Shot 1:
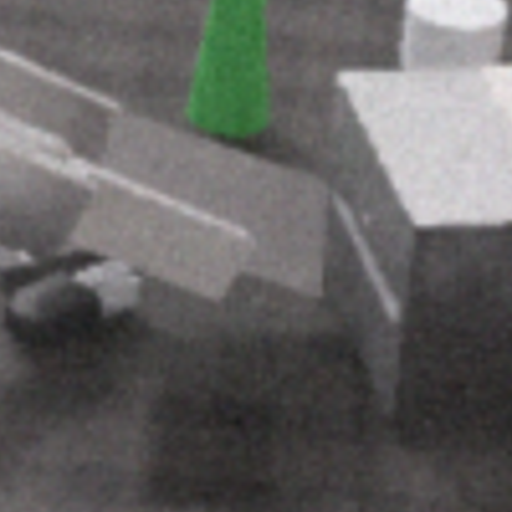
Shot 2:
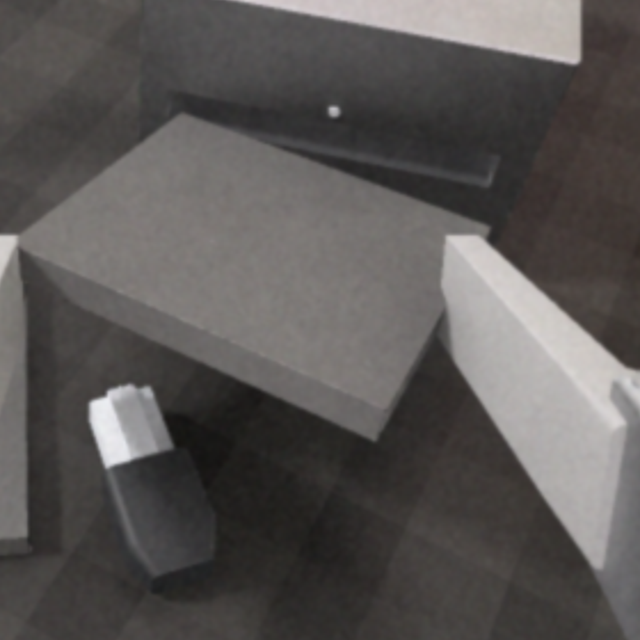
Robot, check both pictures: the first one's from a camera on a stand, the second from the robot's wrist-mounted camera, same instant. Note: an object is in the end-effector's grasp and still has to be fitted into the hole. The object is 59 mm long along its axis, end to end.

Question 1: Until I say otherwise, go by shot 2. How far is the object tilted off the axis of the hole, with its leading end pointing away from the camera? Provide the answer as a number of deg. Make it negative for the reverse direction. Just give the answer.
+16
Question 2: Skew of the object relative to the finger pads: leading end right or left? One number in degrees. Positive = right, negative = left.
+29
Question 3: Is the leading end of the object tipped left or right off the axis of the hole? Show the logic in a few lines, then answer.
Leading end at (325, 181)
50 mm back along its center line: (208, 309)
If it were straight, that would be at (279, 392)
The difference has a component of 85.1 px left
At about 6.33 px/mm, that's 85.1 / 6.33 = 13.4 mm
Its tail end leans asin(13.4 / 50) = 16° that way, so its leading end points right
Answer: Right
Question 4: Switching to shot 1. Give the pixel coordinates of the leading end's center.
(320, 248)
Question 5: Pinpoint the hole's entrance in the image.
(363, 242)
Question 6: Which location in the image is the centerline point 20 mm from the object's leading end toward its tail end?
(245, 222)
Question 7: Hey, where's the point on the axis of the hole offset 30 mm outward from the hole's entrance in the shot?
(247, 246)
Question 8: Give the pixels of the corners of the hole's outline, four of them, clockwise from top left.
(333, 164), (398, 296), (394, 325), (330, 192)
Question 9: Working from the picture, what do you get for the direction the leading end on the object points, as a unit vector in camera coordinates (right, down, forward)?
[0.92, 0.31, 0.22]
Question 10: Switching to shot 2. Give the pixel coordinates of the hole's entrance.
(327, 138)
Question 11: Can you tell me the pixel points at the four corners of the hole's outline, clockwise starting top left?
(168, 89), (501, 156), (488, 187), (166, 121)
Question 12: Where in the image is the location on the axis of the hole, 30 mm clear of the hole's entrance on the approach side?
(303, 248)
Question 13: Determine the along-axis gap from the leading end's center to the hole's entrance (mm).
11.4
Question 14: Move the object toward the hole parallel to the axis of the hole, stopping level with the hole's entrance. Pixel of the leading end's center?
(333, 141)
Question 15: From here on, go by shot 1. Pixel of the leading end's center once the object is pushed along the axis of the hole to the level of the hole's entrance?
(364, 246)
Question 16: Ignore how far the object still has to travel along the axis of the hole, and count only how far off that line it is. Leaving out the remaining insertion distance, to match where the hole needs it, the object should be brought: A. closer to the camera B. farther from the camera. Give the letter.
B
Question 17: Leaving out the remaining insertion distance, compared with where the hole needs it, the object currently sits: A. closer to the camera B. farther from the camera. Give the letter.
A
